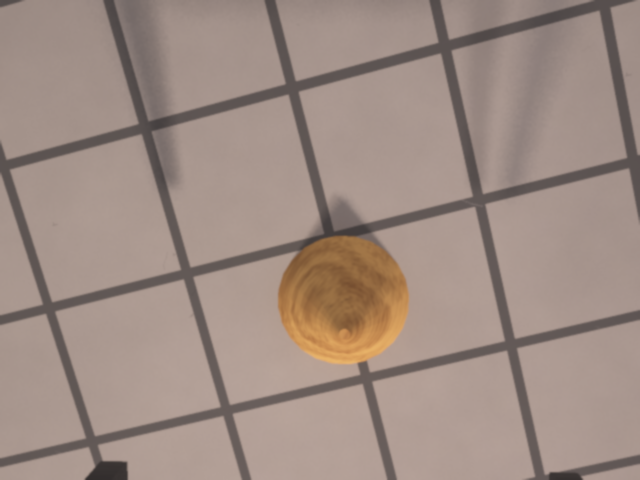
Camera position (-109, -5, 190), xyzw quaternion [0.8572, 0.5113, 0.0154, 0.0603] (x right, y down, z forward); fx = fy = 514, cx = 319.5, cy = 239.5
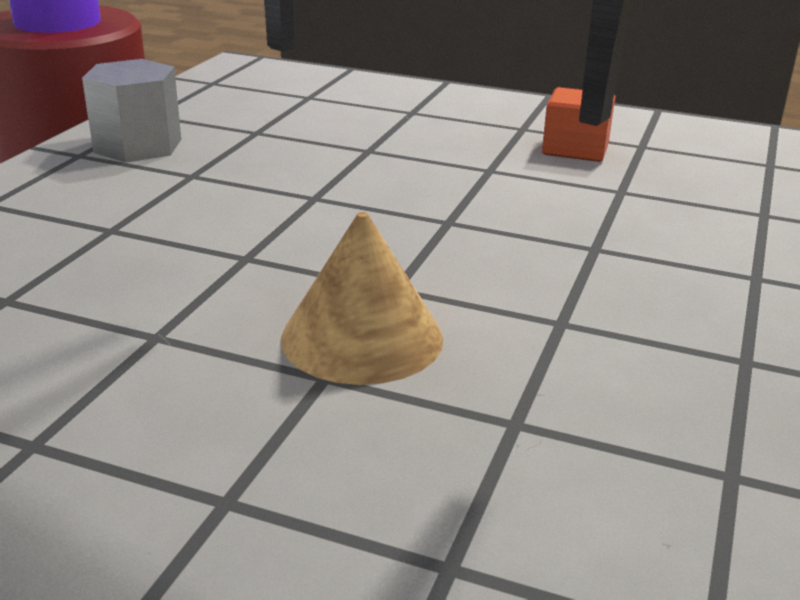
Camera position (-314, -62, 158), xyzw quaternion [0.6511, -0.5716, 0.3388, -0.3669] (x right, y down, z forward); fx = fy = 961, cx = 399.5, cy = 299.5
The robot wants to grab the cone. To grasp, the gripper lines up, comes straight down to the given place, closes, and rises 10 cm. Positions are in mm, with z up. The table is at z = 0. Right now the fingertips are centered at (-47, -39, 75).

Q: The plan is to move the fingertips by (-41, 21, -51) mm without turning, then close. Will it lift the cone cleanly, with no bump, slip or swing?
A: No.

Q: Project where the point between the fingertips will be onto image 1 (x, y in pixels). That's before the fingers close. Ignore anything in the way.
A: (333, 254)

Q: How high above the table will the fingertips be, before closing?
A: 24 mm

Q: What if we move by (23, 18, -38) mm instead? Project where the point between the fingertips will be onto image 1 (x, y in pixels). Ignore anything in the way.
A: (419, 441)

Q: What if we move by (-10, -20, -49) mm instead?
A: (270, 392)
